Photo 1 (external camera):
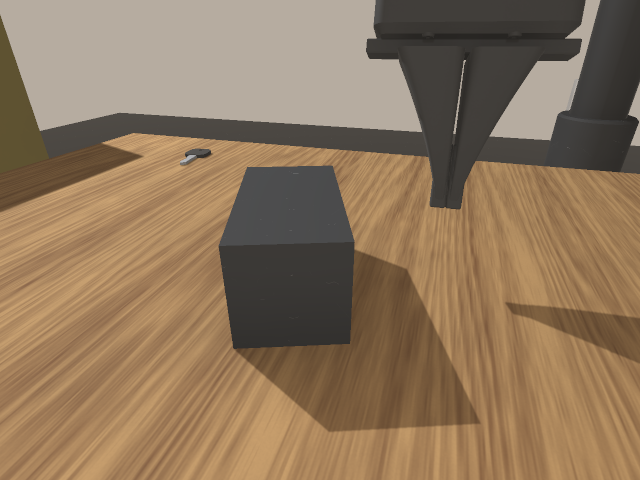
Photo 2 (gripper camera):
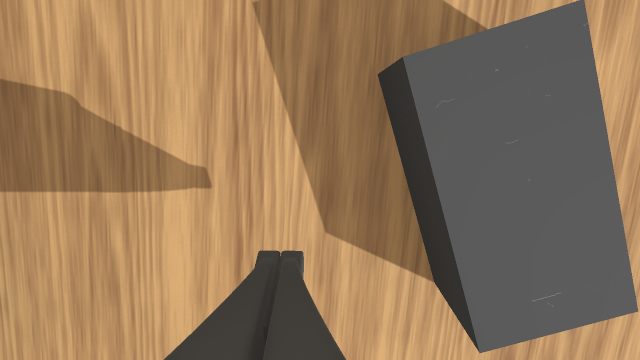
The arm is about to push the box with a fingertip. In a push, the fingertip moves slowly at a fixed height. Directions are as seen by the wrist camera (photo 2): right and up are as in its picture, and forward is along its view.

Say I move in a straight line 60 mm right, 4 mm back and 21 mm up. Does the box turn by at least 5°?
No

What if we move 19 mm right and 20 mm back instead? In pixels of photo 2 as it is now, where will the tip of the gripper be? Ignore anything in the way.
(347, 276)
